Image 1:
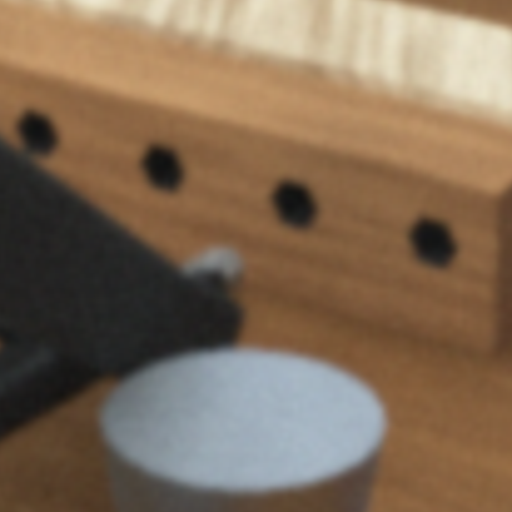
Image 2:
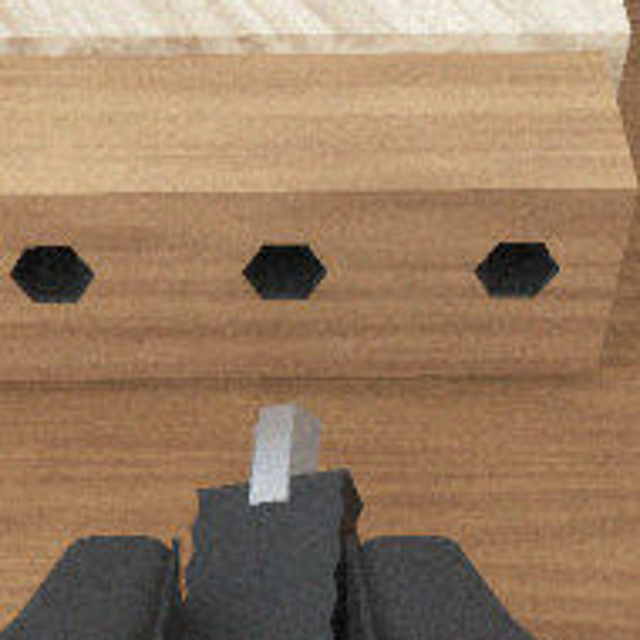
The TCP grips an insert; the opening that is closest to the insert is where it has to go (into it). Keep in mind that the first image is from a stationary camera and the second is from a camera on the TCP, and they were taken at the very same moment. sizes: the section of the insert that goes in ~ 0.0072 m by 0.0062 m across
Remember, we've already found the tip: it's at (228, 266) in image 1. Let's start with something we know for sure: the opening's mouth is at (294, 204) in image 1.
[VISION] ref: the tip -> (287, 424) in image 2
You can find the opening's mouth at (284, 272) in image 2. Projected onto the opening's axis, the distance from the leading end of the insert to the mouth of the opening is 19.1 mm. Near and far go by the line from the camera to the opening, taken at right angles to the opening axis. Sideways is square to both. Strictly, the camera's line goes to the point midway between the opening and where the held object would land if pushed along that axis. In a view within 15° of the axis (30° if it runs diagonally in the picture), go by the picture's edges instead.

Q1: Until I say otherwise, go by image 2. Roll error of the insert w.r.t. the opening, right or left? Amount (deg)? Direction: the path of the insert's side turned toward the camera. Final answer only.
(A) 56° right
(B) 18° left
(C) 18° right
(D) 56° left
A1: B
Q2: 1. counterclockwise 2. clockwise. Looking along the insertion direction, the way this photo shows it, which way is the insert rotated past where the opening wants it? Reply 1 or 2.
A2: 1
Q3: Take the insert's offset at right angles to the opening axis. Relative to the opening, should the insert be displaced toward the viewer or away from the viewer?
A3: Toward the viewer
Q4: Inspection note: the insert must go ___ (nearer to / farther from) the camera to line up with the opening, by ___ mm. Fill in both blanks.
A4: Nearer to, 3 mm
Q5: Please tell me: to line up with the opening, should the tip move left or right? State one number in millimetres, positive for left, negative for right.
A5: 0
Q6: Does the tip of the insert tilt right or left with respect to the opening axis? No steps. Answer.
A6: right
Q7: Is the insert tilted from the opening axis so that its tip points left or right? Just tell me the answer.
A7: right
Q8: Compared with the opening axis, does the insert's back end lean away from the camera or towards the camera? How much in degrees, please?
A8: 0°
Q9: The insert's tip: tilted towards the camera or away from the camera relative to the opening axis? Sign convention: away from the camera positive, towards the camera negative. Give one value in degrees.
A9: 0
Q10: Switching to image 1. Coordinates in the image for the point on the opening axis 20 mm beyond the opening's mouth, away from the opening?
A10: (226, 252)
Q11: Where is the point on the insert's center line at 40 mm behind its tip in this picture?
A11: (55, 362)
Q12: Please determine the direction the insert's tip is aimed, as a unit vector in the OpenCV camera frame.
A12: [0.62, -0.22, 0.75]
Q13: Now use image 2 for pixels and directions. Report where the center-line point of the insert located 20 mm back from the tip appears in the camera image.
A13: (270, 586)
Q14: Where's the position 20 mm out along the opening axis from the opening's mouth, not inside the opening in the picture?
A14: (289, 412)
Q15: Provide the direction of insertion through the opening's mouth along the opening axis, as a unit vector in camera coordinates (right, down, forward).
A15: [-0.01, -0.77, 0.64]
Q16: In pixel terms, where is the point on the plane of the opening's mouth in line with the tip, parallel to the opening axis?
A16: (283, 291)
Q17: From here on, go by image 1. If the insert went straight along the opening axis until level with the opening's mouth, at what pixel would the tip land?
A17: (293, 220)
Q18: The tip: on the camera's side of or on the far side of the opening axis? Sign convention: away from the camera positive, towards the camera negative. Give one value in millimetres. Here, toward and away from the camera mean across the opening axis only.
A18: 2
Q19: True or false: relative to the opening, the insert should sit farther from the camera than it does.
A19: False
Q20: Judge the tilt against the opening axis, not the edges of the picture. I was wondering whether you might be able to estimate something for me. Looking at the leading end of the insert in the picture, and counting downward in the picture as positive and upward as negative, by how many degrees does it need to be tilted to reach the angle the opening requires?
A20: -4°
